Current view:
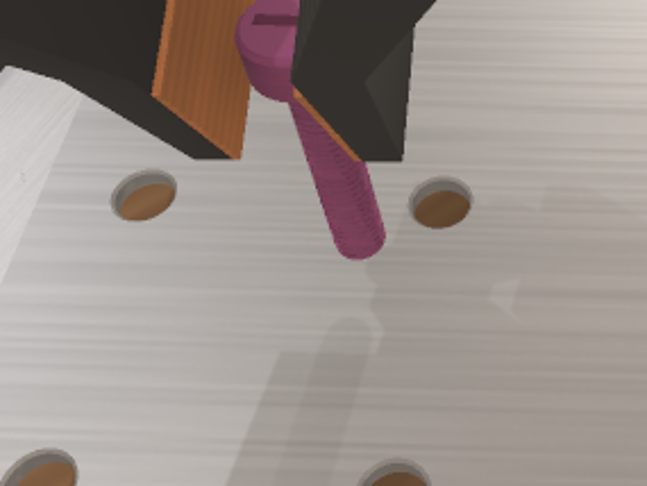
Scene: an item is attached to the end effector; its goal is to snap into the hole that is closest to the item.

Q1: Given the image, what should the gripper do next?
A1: Swing the item's tail end 2.4° closer to the camera, pivoting on its bottom. Shift the item 10.3 mm right and 7.0 mm farther from the camera. Then slide it straight in.
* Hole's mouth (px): [440, 202]
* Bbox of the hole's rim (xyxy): [411, 178, 470, 226]
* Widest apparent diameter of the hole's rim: 59 px
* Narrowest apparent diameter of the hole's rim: 47 px
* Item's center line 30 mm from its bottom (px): [305, 62]
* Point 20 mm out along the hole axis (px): [420, 99]
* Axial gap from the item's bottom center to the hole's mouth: 6.0 mm
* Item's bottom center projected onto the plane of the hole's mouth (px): [369, 268]
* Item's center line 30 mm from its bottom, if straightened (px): [312, 70]
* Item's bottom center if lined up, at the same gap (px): [435, 173]
